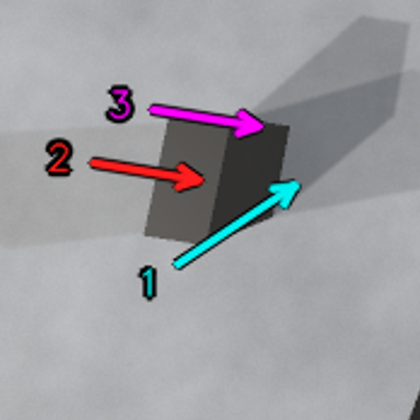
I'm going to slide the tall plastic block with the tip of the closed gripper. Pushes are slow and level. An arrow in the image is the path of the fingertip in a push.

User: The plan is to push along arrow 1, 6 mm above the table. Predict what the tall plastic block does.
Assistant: It slides, and turns counterclockwise by about 35° (seen from above).
